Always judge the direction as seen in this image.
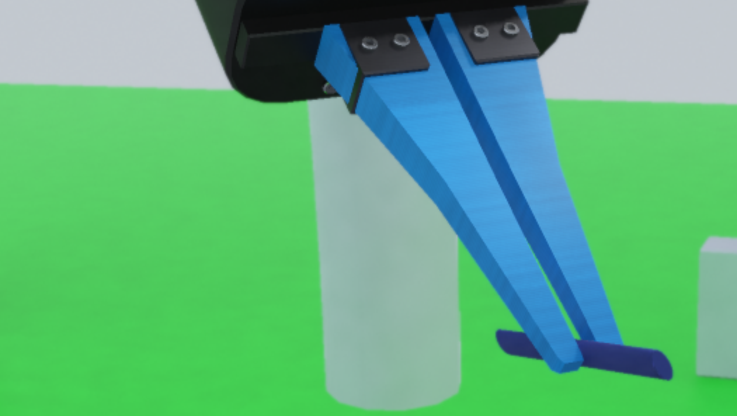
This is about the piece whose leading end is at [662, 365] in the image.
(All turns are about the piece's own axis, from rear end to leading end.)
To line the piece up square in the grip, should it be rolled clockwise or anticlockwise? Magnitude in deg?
28.6° clockwise
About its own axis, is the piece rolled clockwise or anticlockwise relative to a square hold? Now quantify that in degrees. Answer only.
28.6° anticlockwise
